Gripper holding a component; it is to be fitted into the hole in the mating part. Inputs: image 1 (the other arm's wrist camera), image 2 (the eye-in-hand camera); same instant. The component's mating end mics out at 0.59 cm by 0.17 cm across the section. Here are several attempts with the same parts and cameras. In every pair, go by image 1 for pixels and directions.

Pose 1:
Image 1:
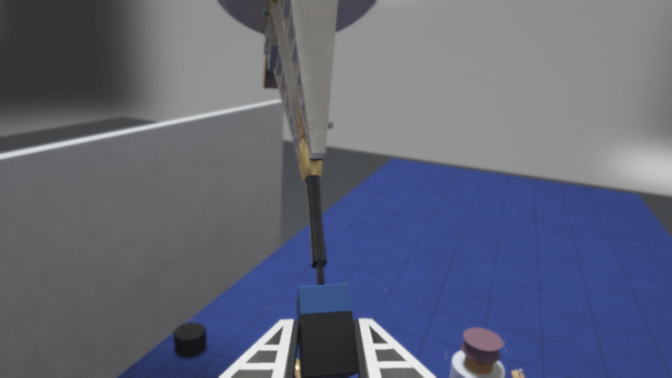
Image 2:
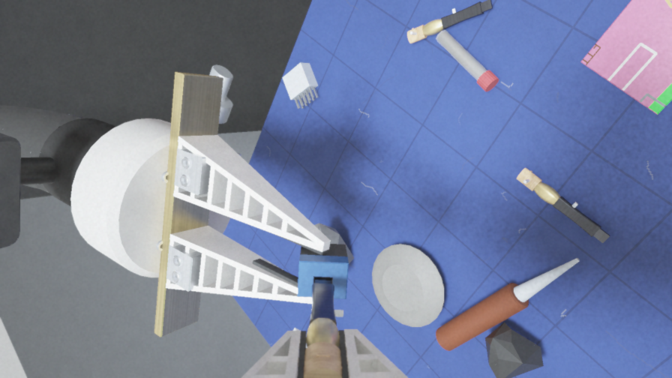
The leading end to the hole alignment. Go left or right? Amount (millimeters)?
0.0 mm

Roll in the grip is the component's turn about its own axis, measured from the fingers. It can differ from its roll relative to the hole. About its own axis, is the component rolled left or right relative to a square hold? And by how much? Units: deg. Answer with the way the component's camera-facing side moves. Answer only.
Left, 4°

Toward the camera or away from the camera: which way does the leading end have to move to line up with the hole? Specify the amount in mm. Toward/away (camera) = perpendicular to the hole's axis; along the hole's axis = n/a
0.0 mm
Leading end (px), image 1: [320, 286]
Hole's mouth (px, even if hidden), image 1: [321, 291]

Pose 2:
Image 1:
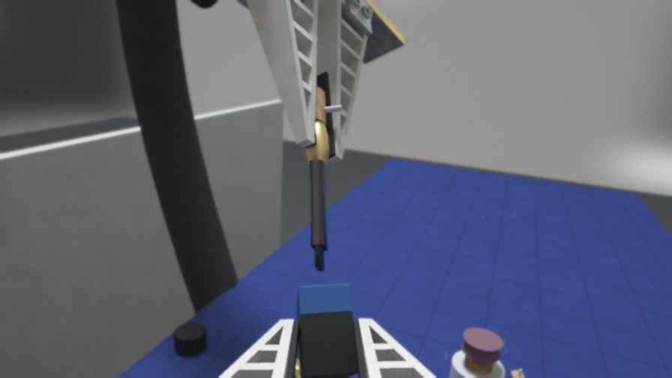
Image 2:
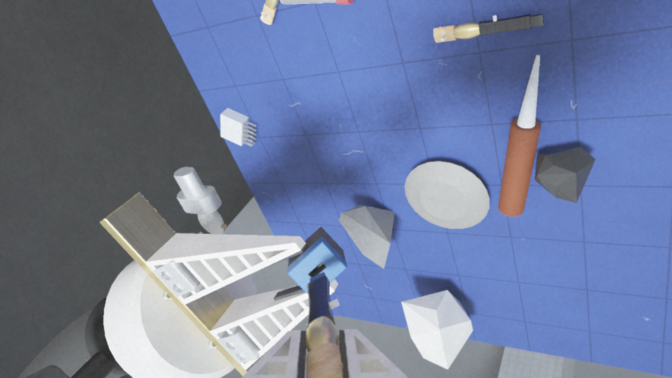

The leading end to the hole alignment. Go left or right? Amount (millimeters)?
0.0 mm

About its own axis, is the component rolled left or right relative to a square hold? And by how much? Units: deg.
Right, 25°

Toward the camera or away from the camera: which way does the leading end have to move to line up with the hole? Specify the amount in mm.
Toward, 0.1 mm
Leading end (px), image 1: [319, 269]
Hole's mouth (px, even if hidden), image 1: [321, 291]

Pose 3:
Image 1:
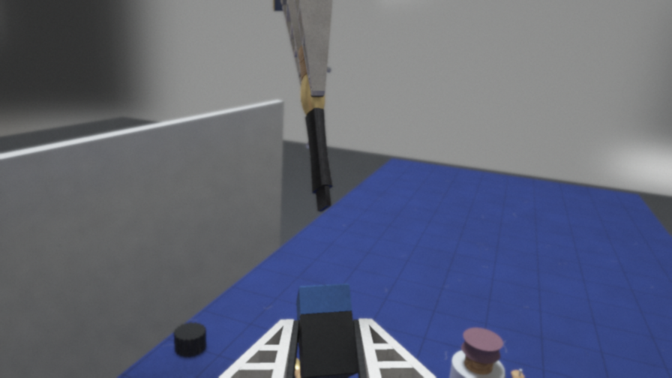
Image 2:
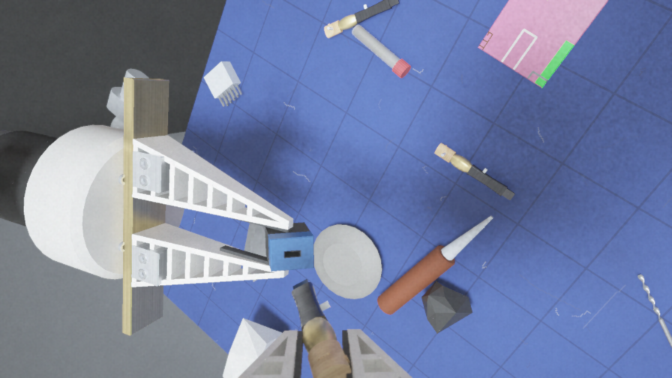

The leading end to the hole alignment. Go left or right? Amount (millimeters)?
Left, 3.0 mm

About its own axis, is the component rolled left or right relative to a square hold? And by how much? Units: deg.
Right, 25°

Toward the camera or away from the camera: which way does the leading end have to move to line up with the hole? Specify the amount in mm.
Away, 0.6 mm
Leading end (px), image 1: [324, 208]
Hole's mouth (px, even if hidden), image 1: [321, 291]

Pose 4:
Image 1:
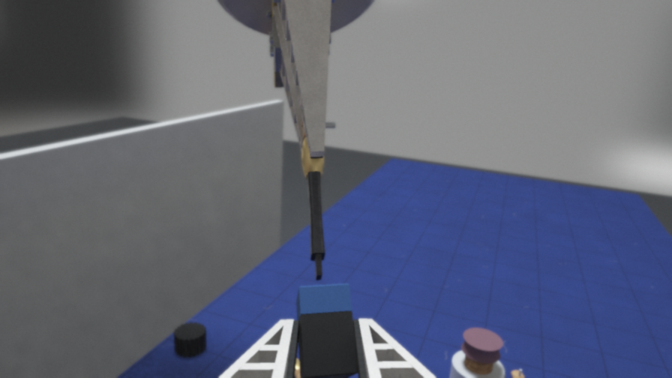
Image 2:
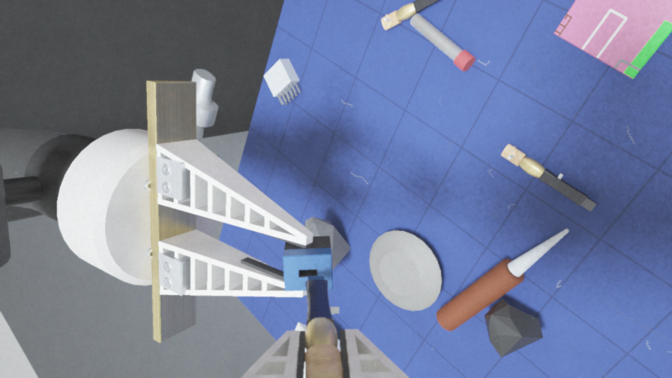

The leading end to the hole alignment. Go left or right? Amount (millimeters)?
Right, 0.4 mm

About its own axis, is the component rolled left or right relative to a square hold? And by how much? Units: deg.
0°

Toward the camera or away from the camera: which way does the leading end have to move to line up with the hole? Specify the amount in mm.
Toward, 2.9 mm
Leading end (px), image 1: [318, 277]
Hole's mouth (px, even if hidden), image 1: [321, 291]

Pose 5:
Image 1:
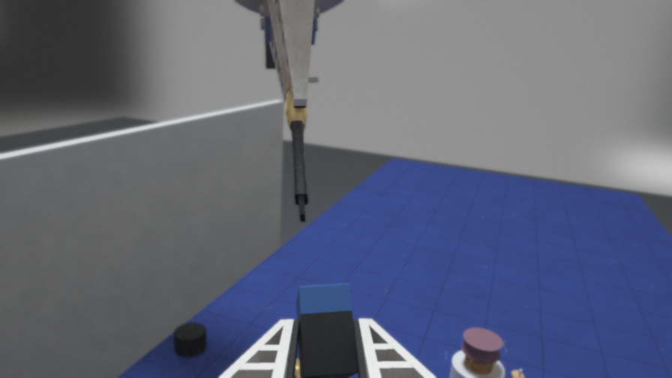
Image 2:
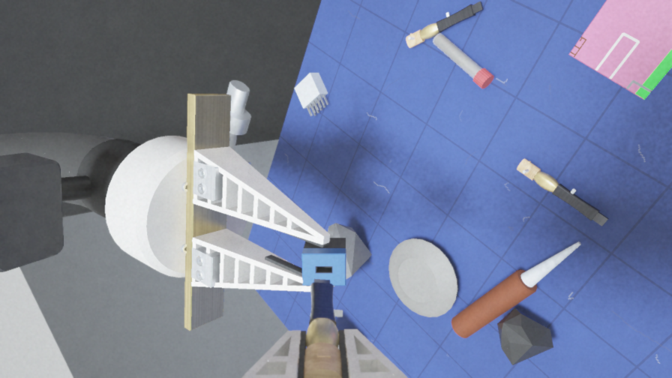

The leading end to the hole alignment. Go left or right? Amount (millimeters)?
Right, 4.2 mm

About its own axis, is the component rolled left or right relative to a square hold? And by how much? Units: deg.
Left, 5°

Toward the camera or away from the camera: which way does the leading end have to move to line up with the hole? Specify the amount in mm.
Away, 0.1 mm
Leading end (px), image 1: [302, 218]
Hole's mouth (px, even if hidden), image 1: [321, 291]
